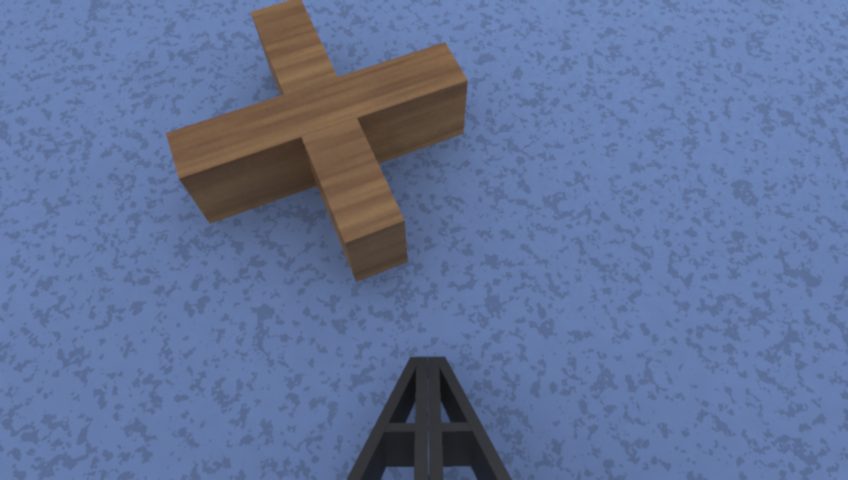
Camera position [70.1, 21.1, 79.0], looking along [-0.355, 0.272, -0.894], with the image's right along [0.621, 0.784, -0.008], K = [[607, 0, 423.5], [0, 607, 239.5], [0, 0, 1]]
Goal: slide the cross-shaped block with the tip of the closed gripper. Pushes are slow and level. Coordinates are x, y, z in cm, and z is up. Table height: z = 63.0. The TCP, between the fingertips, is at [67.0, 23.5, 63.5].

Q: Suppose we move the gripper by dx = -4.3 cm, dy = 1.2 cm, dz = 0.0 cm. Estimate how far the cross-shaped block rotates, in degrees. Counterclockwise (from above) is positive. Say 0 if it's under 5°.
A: 0

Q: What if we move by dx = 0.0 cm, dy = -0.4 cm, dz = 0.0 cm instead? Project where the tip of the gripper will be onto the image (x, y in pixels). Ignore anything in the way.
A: [415, 382]
